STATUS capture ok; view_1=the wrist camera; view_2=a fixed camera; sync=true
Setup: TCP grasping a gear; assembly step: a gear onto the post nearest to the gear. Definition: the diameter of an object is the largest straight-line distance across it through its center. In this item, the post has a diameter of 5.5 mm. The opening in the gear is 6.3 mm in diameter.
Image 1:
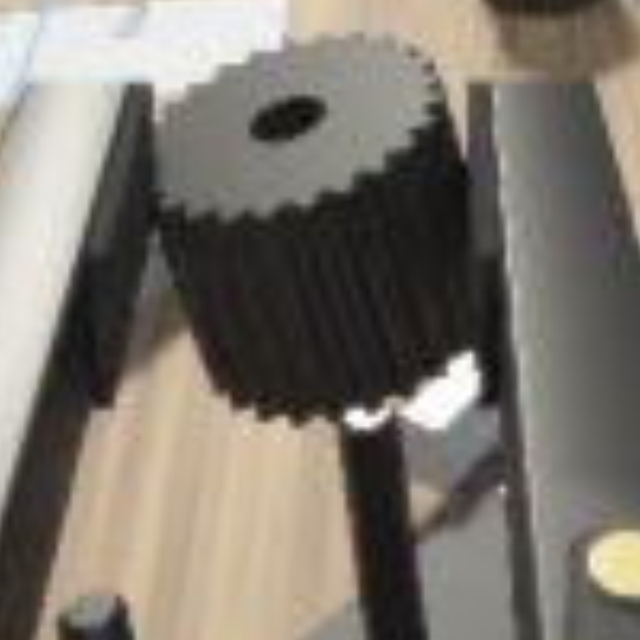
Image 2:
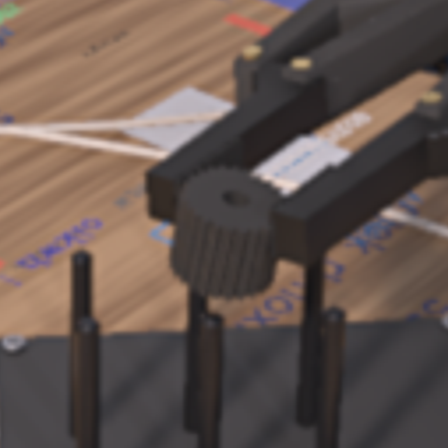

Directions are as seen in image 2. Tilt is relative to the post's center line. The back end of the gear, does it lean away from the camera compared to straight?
No
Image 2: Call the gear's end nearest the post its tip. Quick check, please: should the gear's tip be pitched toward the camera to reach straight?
Yes
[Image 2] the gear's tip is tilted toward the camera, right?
no
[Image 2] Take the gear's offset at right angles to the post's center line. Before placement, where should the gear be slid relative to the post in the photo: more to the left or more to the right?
It should be slid more to the left.
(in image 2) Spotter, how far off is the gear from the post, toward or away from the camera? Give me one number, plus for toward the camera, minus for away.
-2 mm
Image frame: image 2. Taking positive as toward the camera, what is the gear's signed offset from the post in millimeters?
-2 mm
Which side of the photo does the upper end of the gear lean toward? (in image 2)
The right.
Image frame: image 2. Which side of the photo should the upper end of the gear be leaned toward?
The left.
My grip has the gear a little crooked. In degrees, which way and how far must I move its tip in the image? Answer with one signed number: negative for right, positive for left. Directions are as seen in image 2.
-8°
